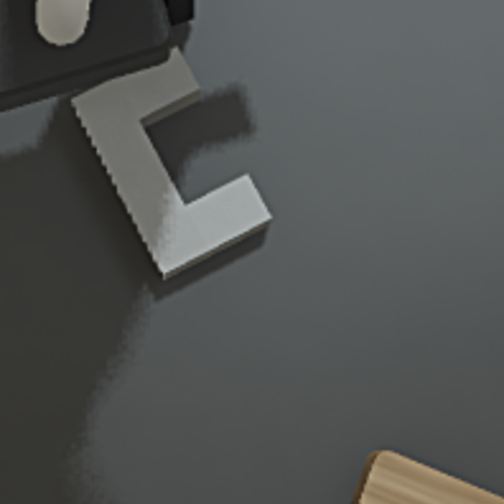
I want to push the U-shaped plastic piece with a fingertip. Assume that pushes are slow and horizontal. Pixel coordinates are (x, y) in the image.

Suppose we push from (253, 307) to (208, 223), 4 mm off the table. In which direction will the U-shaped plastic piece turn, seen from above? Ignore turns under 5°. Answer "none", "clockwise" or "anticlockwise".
none
